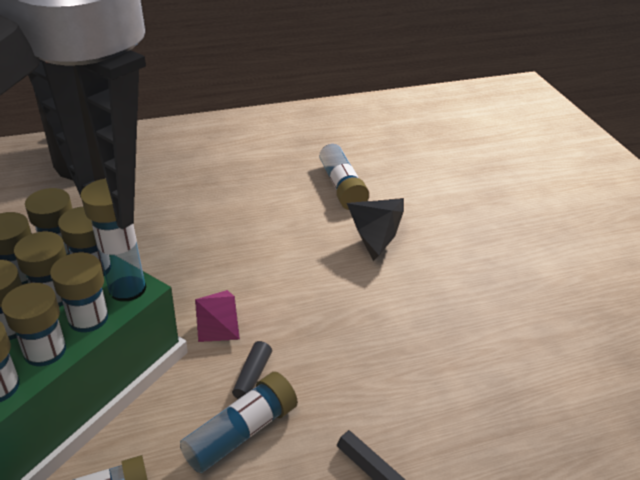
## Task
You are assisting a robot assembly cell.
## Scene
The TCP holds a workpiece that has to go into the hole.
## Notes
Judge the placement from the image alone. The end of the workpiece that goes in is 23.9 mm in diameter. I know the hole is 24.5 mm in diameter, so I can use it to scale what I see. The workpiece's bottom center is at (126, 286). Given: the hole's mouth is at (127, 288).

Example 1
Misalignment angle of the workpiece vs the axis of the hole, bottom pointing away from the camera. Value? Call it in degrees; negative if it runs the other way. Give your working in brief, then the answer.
If it were straight, the workpiece would be seen about 47° from end-on
It's seen about 49° from end-on
Its top leans 49 - 47 = 2° farther from the camera, so its bottom points closer to the camera
Final answer: -2
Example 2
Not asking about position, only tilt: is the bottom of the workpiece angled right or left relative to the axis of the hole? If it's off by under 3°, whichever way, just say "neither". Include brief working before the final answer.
Bottom at (126, 286)
50 mm back along its center line: (113, 227)
If it were straight, that would be at (115, 228)
The difference has a component of 1.8 px left
At about 1.68 px/mm, that's 1.8 / 1.68 = 1.1 mm
Its top leans asin(1.1 / 50) = 1° that way, so its bottom points right
Final answer: neither
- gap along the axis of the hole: 1.7 mm
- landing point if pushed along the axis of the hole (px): (127, 288)
